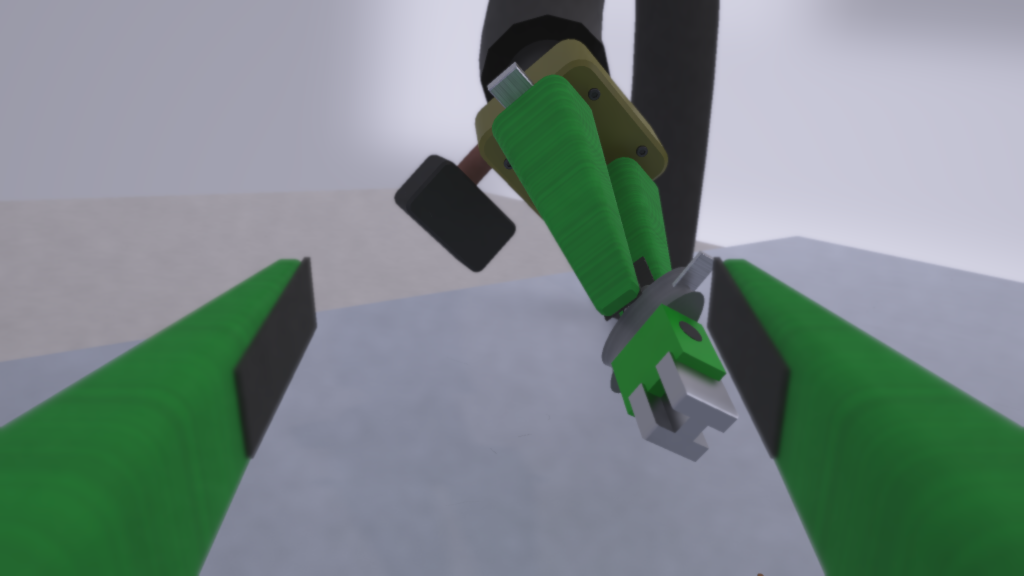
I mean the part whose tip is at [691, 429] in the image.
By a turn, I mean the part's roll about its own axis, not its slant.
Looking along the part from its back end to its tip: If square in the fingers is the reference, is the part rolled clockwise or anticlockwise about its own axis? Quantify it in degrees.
clockwise, 17°
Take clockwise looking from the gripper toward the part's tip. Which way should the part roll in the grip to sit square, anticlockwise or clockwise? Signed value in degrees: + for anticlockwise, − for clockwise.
17
